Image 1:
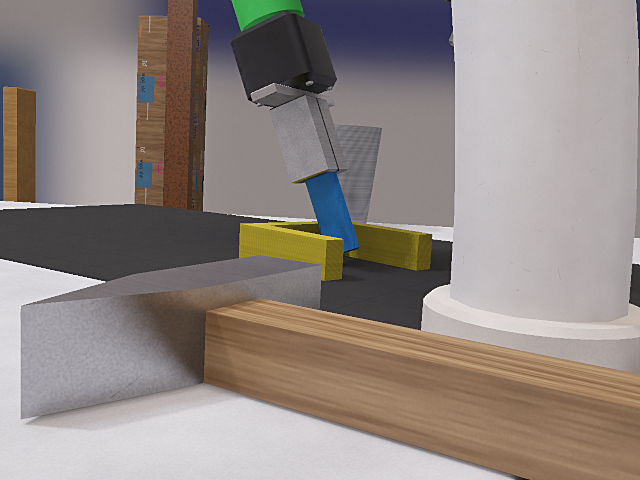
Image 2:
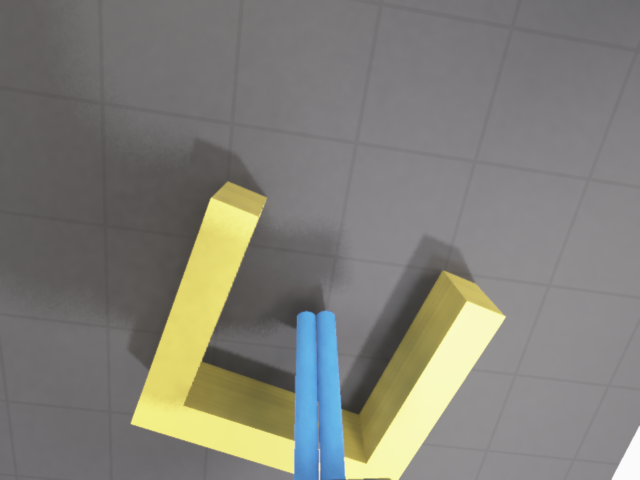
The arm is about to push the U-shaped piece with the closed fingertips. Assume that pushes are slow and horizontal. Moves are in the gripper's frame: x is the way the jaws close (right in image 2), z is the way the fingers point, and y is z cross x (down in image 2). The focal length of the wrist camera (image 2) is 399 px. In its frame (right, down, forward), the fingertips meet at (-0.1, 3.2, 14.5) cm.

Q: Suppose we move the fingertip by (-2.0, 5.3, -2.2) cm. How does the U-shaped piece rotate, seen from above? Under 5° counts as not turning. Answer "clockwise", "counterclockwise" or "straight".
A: straight
